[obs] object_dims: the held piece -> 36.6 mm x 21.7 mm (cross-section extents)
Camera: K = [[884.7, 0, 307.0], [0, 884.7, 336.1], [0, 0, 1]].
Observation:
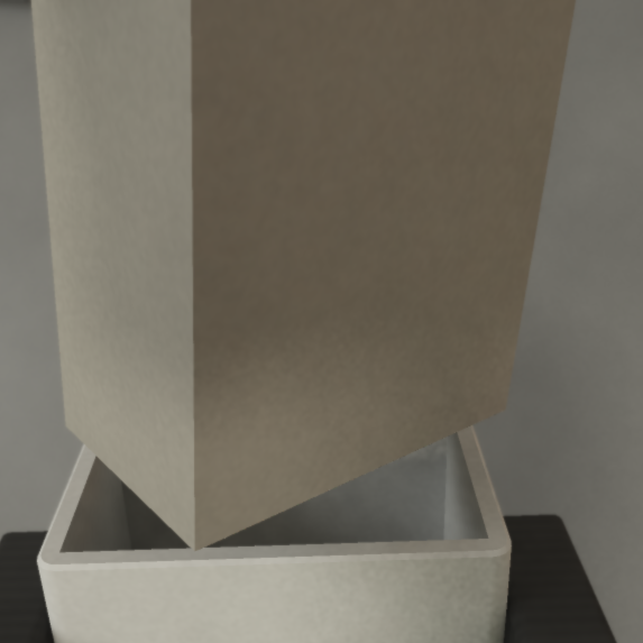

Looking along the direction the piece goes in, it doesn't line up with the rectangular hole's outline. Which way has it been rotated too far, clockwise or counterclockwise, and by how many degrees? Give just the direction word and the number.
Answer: counterclockwise 39.1
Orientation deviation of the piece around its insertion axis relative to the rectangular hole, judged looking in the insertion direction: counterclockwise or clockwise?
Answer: counterclockwise
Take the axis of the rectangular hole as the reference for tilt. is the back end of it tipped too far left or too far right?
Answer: right
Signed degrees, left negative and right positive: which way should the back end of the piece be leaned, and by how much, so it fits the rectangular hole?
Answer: -4.9°
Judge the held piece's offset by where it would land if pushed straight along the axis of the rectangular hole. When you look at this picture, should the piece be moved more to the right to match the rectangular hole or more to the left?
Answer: left
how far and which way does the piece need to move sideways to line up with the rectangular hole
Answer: 1.9 mm left
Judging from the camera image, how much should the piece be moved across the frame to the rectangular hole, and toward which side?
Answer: 1.9 mm toward the left
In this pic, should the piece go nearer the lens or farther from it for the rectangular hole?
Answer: Farther
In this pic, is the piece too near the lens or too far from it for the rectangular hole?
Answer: Too near
